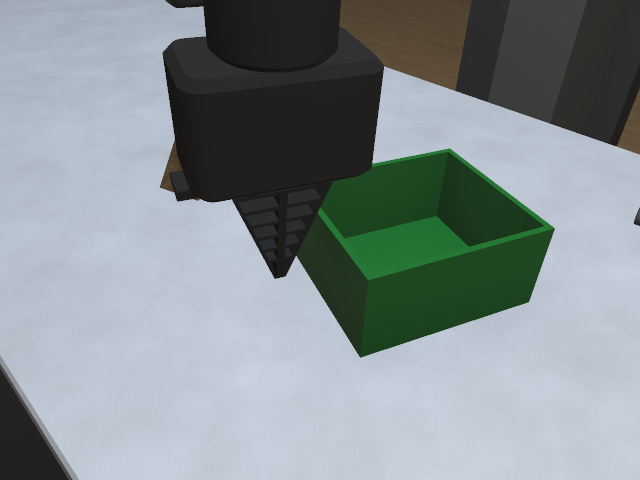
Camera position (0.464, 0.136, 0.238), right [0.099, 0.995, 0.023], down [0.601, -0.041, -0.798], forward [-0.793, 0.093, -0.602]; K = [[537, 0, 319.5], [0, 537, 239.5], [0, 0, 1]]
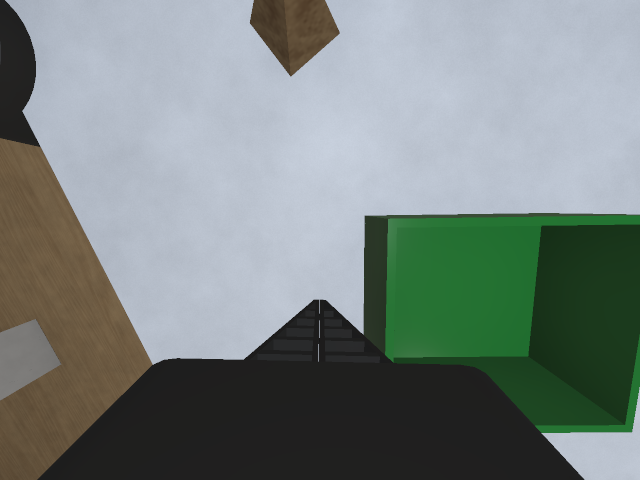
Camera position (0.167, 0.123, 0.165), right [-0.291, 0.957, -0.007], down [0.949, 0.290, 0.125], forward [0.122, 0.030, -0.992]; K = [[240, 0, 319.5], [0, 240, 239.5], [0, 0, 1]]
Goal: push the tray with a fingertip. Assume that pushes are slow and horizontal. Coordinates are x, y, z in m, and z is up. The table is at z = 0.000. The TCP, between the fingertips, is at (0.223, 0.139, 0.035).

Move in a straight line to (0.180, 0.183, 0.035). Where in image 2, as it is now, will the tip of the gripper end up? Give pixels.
(419, 264)

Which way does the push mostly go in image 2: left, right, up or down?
right

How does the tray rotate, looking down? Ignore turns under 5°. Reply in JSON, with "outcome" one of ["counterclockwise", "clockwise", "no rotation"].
{"outcome": "clockwise"}

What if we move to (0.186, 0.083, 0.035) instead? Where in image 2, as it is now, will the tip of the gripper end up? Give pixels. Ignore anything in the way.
(240, 221)

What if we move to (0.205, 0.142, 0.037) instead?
(333, 286)

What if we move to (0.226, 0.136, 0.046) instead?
(311, 325)

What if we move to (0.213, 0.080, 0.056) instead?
(204, 277)
